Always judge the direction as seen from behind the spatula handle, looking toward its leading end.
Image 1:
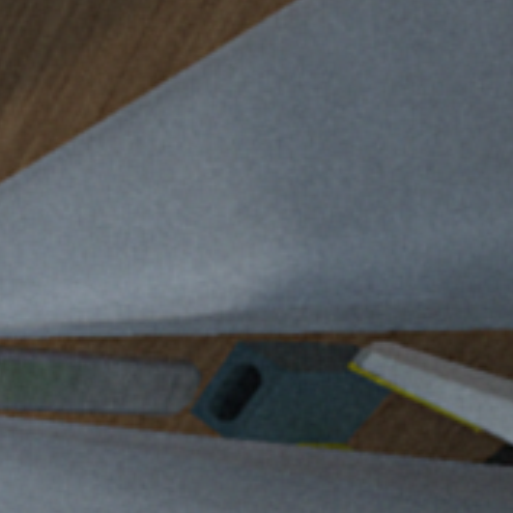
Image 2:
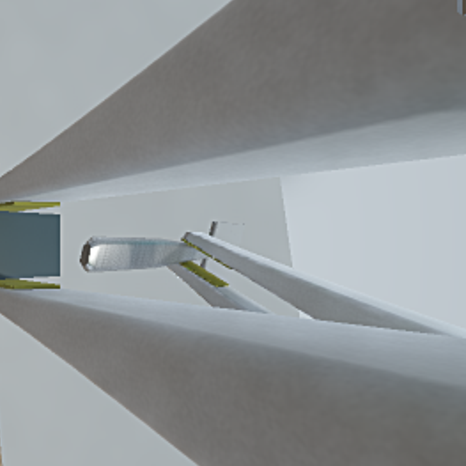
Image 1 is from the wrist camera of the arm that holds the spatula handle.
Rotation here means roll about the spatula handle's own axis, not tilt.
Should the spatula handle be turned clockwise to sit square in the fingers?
no
